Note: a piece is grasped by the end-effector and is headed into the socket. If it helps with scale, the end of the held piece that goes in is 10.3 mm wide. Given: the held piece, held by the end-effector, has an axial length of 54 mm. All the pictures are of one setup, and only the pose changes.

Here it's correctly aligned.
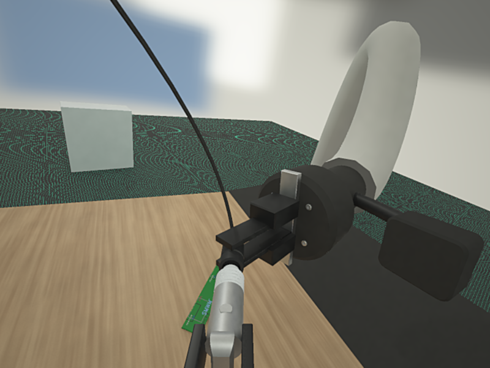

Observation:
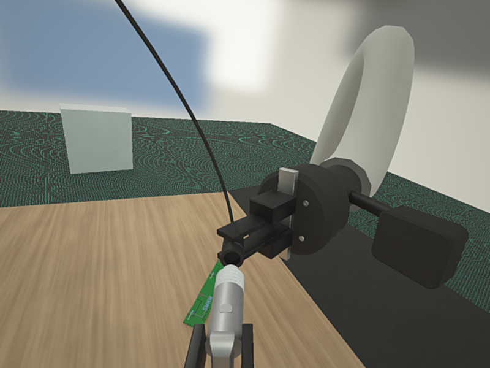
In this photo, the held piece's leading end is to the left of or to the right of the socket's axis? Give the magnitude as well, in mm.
0.0 mm
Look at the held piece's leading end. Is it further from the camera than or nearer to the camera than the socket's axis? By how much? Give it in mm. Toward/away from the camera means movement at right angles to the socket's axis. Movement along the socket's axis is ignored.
further, 0.1 mm
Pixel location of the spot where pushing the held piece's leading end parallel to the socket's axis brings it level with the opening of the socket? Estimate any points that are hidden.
x=232, y=259

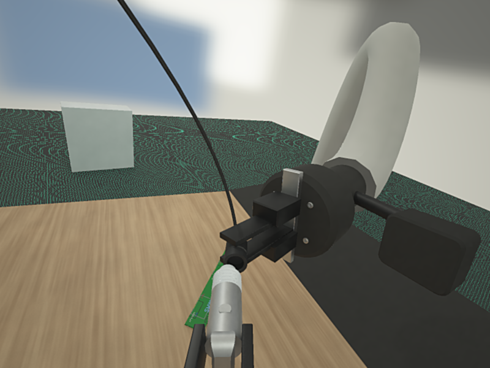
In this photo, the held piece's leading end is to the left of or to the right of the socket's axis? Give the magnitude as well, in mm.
left, 4.2 mm
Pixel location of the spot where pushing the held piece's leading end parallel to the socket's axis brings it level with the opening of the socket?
x=228, y=263

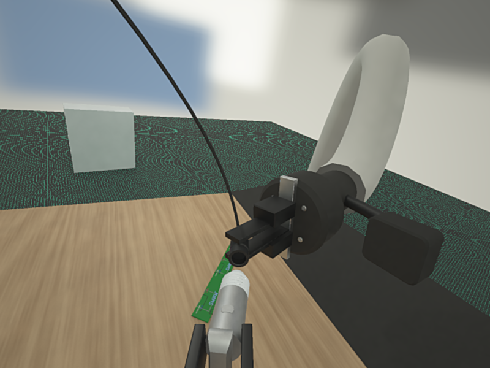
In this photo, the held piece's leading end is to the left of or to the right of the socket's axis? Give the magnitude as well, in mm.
left, 0.4 mm
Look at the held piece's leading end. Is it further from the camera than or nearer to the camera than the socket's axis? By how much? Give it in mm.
nearer, 9.4 mm
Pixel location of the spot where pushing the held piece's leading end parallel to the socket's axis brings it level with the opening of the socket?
x=238, y=247

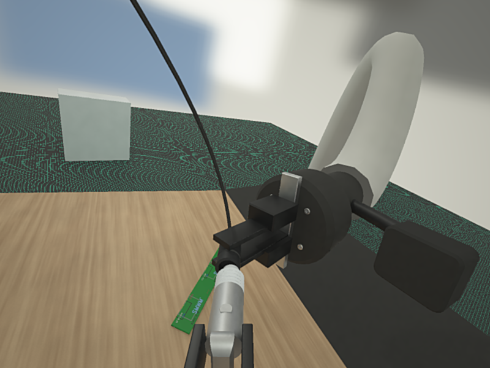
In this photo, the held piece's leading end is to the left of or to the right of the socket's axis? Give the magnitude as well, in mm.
right, 2.2 mm
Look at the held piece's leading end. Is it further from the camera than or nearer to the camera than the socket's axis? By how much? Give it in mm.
further, 0.5 mm
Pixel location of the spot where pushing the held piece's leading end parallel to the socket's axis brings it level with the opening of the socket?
x=231, y=269
